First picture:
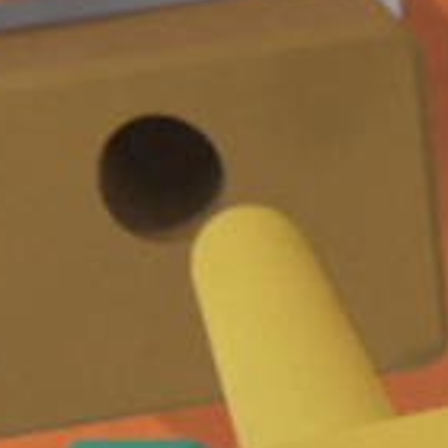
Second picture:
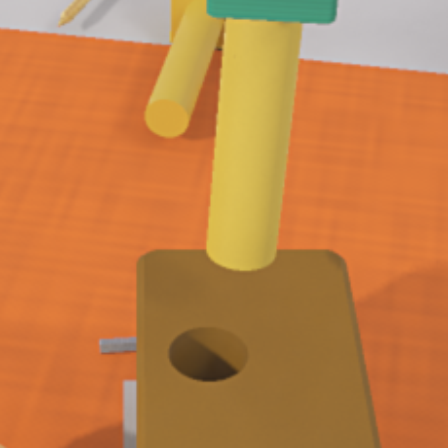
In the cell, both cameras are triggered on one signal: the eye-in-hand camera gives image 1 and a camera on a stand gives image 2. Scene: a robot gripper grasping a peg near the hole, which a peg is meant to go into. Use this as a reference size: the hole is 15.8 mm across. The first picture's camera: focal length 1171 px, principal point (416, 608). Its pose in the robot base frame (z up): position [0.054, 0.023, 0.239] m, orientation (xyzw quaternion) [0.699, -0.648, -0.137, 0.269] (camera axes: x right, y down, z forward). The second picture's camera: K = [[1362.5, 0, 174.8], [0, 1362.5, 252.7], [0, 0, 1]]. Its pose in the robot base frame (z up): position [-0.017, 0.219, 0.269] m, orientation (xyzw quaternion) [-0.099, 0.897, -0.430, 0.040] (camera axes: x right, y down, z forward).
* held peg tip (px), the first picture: (250, 265)
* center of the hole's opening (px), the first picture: (162, 181)
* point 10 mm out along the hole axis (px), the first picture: (160, 202)
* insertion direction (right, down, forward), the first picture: [-0.16, -0.55, 0.82]
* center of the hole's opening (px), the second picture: (208, 353)
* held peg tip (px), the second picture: (241, 250)
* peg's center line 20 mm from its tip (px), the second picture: (250, 161)
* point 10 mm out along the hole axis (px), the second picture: (209, 315)
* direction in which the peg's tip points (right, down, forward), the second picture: [-0.06, 0.83, 0.56]
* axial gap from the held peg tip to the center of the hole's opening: 18.7 mm
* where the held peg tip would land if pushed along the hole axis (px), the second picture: (237, 322)
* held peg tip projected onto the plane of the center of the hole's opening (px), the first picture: (244, 219)
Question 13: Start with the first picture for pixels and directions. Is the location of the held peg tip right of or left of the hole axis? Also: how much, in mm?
9.8 mm right
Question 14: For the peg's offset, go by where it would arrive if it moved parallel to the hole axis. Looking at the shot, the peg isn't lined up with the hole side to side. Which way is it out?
Right
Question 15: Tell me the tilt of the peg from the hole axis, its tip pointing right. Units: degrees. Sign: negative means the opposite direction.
-5
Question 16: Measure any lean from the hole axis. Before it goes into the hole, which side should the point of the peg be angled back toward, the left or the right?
It should be angled back toward the right.
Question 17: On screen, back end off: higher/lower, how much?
Lower, 2°
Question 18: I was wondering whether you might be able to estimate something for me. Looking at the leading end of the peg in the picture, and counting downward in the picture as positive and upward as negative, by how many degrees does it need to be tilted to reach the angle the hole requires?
+2°
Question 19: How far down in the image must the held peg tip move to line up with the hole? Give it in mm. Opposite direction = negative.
-5.1
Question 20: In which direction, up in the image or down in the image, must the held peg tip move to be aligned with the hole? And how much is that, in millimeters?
5.1 mm up
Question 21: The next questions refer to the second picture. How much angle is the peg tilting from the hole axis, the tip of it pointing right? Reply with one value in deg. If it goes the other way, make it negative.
-2
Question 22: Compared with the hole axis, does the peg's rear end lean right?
yes
